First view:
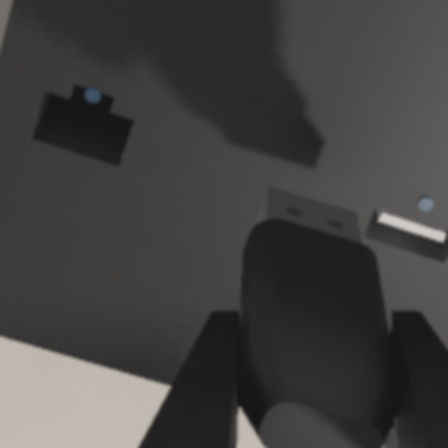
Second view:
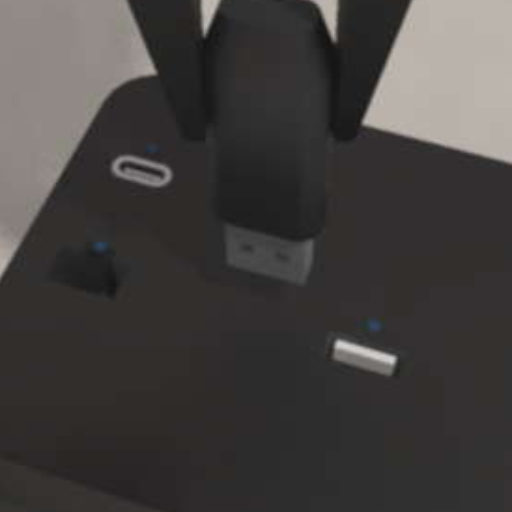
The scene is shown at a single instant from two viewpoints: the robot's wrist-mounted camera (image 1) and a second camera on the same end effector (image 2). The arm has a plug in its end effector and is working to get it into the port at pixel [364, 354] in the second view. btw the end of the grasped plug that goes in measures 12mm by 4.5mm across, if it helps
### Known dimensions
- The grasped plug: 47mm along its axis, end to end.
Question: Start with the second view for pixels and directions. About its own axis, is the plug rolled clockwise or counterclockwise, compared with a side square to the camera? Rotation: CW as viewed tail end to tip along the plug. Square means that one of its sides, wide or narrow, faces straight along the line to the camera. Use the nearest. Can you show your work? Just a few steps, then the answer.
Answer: Across its tip, its midline runs from (231, 253) to (307, 274)
Square to the camera, that would run from (229, 264) to (309, 264)
So it's rolled about 18° clockwise
Final answer: clockwise
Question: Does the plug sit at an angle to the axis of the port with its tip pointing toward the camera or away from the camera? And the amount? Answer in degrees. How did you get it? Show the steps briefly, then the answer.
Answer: Tip at (269, 264)
30 mm back along its center line: (269, 120)
If it were straight, that would be at (269, 120)
The difference has a component of 0.0 px away from the camera
At about 6.0 px/mm, that's 0.0 / 6.0 = 0.0 mm
Its tail end leans asin(0.0 / 30) = 0° that way
Final answer: 0 degrees
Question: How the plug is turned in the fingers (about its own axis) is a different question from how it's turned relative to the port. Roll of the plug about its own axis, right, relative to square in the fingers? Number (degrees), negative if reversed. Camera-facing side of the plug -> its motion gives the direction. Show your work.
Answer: Across its tip, its midline runs from (231, 253) to (307, 274)
Square in the fingers, that would run from (229, 264) to (309, 264)
So it's rolled about 18° left
Final answer: -18
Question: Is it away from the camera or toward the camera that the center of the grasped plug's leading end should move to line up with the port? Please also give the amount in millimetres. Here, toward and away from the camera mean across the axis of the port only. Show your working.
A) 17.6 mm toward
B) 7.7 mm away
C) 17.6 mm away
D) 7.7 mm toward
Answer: The second view: tip at (269, 264), port at (364, 354)
The first view: tip at (307, 213), port at (410, 235)
Let g be the gap along the axis, d the offset away from the second view's camera, and s the offset to the right in the second view
s ≈ -15.4 mm
In the second view it looks 11.3 mm out along the axis: 0.52 g + 0.85 d + 0.08 s = 11.3
In the first view it looks -5.6 mm out along the axis: 0.46 g - 0.84 d + 0.29 s = -5.6
Solving: g = 11.6 mm, d = 7.7 mm
Final answer: D
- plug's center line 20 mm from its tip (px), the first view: (312, 291)
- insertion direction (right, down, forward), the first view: [0.00, -0.45, 0.89]
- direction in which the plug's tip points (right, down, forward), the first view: [0.00, -0.45, 0.89]
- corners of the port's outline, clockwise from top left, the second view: (330, 330), (406, 352), (398, 378), (321, 355)
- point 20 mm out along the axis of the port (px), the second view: (375, 279)
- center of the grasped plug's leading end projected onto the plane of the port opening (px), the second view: (269, 306)
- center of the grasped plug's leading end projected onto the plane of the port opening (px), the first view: (305, 177)
